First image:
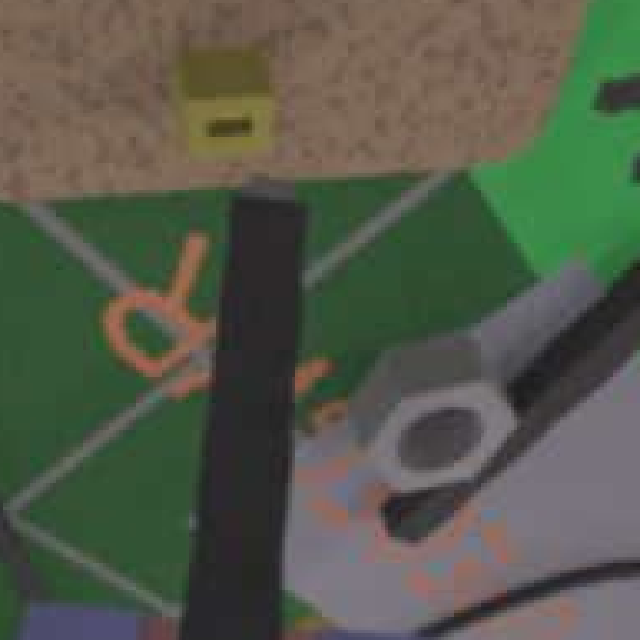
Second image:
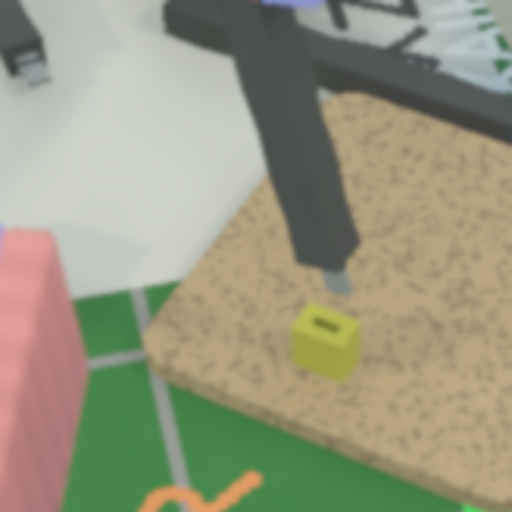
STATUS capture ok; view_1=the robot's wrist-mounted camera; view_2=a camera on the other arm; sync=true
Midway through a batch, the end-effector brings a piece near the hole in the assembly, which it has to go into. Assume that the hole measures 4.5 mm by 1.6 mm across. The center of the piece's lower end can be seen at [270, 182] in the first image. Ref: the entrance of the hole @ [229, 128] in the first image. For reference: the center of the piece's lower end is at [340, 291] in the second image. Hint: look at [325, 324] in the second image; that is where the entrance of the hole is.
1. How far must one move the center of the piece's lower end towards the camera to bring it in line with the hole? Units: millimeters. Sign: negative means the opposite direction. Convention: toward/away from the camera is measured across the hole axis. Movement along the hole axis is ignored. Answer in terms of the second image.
-1.2
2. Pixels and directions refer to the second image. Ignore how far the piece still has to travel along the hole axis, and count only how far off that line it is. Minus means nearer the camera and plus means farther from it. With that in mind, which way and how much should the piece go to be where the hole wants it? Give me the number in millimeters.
+1.2 mm
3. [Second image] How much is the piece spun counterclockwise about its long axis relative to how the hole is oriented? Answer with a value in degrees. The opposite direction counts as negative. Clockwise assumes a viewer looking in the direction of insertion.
-3
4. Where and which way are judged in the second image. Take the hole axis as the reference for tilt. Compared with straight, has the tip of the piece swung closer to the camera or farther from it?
closer
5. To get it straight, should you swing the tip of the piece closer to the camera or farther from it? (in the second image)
farther
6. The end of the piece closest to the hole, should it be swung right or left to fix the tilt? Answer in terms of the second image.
It should be swung left.
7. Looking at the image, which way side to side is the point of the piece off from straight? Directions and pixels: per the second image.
Right
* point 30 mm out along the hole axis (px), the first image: [287, 346]
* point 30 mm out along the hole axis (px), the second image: [322, 174]
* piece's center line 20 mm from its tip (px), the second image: [307, 181]
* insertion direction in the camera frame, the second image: [-0.02, 0.59, 0.80]
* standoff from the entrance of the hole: 8.5 mm
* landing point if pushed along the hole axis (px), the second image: [340, 330]
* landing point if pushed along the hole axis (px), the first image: [254, 126]
